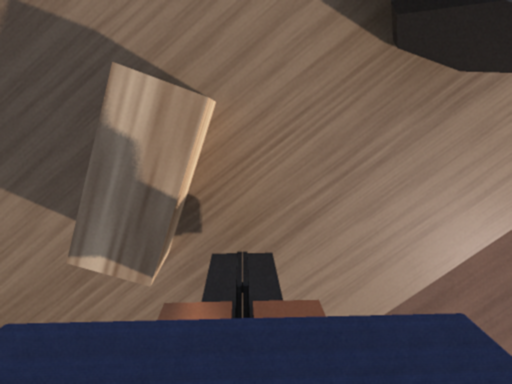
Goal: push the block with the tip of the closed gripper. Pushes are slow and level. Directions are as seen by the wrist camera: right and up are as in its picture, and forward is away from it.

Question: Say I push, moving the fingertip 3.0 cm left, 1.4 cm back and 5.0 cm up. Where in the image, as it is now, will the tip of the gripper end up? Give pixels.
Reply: (162, 150)

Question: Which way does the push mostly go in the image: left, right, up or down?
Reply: up

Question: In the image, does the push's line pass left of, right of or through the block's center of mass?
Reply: Right of it

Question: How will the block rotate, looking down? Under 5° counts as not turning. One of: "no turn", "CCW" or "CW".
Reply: CCW

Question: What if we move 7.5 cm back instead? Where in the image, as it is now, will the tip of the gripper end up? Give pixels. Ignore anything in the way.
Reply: (223, 378)

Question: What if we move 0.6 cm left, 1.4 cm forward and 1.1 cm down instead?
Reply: (232, 284)

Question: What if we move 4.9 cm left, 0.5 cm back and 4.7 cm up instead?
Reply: (125, 159)

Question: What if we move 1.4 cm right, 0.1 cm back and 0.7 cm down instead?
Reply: (275, 286)
